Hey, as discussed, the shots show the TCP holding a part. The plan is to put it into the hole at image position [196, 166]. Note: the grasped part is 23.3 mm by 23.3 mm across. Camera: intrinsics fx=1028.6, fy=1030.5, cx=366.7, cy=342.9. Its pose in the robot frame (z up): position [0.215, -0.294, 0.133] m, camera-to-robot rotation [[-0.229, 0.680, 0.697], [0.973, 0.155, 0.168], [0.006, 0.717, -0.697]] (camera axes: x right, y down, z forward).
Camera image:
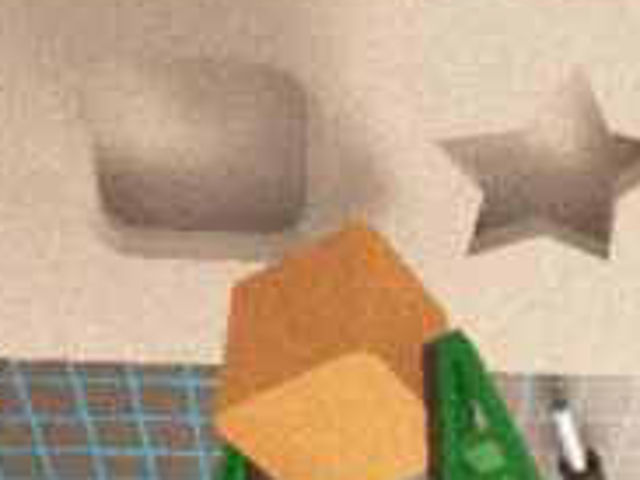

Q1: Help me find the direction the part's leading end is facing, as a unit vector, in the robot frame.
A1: [0.00, 0.00, -1.00]
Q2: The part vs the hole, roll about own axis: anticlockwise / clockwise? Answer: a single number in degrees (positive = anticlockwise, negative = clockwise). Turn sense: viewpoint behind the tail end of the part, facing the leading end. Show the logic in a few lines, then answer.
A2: Across its leading end, its midline runs from [273, 340] to [414, 273]
Matched to the hole, that would run from [256, 305] to [426, 310]
So it's rolled about 36° anticlockwise
Answer: +36
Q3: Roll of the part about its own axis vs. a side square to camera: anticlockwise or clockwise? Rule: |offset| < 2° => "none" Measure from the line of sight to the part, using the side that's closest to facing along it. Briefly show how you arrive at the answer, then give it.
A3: Across its leading end, its midline runs from [273, 340] to [414, 273]
Square to the camera, that would run from [256, 306] to [426, 309]
So it's rolled about 34° anticlockwise
Answer: Anticlockwise
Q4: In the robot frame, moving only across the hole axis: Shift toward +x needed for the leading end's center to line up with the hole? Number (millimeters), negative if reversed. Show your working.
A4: Move to the right ≈ -21.1 mm, along [-0.09, 1.00, 0.00]
Move away from the viewer ≈ -13.5 mm, along [1.00, 0.09, 0.00]
x: -21.1 × -0.09 + -13.5 × 1.0 = -11.6 mm
Answer: -11.6
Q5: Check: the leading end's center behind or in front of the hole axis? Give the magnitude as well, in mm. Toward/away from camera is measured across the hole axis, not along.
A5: Behind, 13.5 mm
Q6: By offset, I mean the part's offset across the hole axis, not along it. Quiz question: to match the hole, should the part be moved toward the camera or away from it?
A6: Toward it
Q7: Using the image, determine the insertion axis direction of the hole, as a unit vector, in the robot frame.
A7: [0.00, 0.00, -1.00]
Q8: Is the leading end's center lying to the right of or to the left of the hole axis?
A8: Right
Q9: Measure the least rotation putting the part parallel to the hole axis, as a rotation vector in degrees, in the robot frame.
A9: [0, 0, 0]
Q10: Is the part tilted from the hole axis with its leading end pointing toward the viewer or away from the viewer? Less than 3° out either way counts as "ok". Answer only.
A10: ok
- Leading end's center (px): [341, 308]
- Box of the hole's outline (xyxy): [67, 64, 307, 254]
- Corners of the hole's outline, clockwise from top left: [67, 64], [307, 73], [306, 254], [100, 247]
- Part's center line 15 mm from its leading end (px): [340, 390]
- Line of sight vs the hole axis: 37°
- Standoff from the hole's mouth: 10.1 mm
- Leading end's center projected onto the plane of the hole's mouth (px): [342, 259]
